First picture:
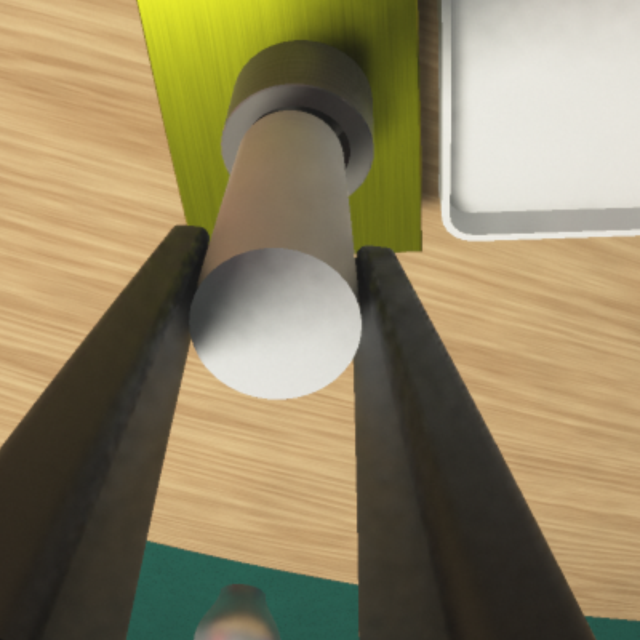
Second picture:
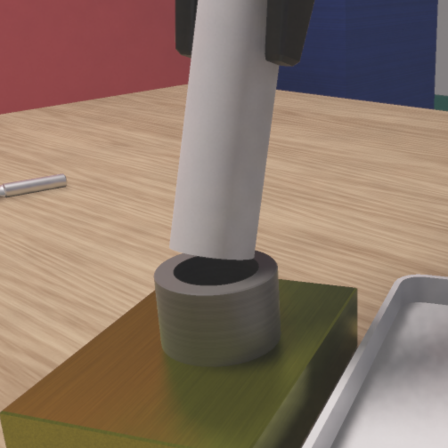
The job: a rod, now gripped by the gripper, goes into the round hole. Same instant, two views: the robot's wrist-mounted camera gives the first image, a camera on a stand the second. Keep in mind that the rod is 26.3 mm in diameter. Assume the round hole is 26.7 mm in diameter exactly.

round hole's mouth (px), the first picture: (297, 151)
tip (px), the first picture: (290, 162)
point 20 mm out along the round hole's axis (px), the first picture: (291, 199)
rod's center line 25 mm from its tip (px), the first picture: (287, 196)
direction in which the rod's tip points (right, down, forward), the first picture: [0.03, -0.39, 0.92]
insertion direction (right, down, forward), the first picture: [0.07, -0.65, 0.76]
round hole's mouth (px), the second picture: (216, 268)
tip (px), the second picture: (212, 252)
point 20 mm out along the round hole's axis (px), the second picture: (211, 207)
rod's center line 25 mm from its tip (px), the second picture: (221, 172)
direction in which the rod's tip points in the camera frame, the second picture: [-0.14, 0.98, 0.11]
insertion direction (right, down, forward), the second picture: [0.02, 0.93, 0.37]
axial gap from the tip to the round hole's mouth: 5 mm
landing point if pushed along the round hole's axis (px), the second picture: (213, 267)
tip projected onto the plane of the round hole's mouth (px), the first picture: (291, 150)
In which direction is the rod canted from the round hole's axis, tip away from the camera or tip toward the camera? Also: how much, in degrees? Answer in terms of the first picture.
away, 18 deg
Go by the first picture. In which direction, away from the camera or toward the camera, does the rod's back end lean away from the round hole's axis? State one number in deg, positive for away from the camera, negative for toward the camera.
-18
